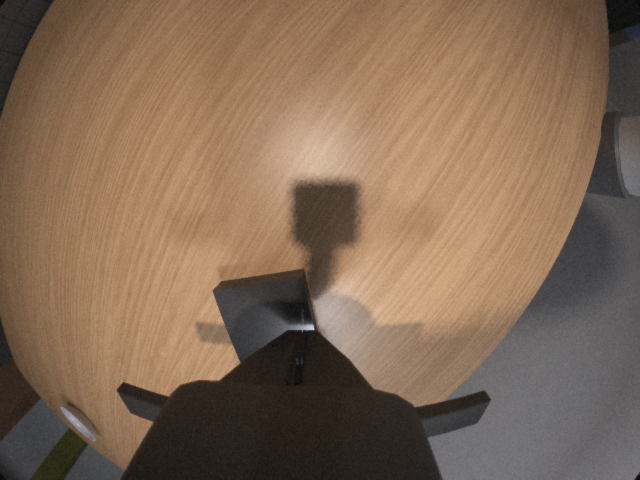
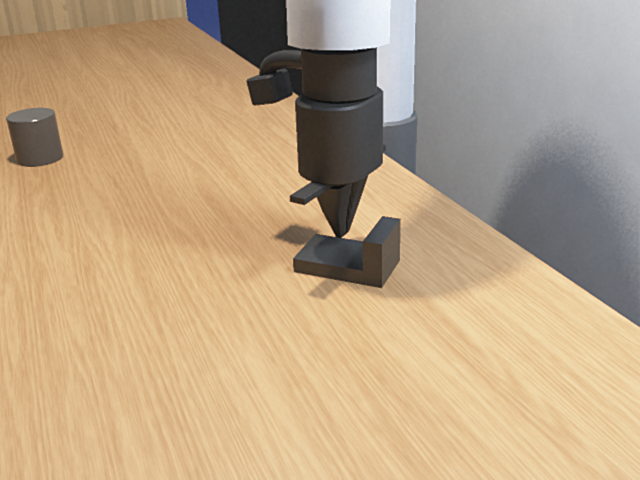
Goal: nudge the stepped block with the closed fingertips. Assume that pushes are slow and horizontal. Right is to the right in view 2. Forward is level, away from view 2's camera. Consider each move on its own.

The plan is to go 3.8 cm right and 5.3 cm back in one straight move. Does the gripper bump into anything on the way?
Yes.

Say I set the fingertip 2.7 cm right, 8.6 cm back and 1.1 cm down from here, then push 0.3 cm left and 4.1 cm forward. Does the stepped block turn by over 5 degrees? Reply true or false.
true

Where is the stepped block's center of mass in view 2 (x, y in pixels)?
(357, 255)

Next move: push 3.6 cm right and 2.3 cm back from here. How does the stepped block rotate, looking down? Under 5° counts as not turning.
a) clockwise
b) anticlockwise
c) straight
a

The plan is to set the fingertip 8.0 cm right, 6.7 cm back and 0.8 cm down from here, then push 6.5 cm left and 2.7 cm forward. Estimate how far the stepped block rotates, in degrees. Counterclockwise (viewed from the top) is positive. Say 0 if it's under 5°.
-9

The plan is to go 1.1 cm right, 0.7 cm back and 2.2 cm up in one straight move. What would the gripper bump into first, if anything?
Nothing
